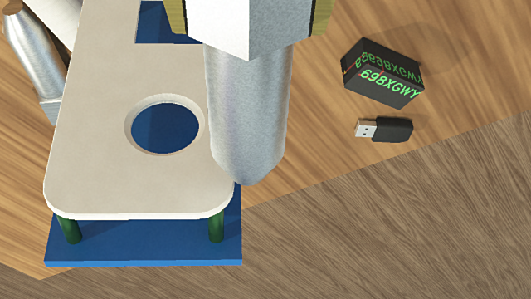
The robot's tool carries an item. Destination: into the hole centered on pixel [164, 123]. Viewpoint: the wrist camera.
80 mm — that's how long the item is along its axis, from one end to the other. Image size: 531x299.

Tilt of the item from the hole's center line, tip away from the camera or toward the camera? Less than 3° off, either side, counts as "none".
none
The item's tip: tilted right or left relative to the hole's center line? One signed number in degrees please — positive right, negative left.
1
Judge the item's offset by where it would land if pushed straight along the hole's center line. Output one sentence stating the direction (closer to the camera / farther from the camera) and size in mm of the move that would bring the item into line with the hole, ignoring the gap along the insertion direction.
Move it 23.0 mm farther from the camera.
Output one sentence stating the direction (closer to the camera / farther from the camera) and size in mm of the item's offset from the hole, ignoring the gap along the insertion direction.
The item is 23.0 mm closer to the camera.
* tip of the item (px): [247, 170]
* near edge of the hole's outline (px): [164, 151]
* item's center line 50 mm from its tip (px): [248, 45]
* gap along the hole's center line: 5.2 mm
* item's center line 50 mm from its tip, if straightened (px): [254, 45]
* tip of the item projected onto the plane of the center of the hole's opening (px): [247, 180]
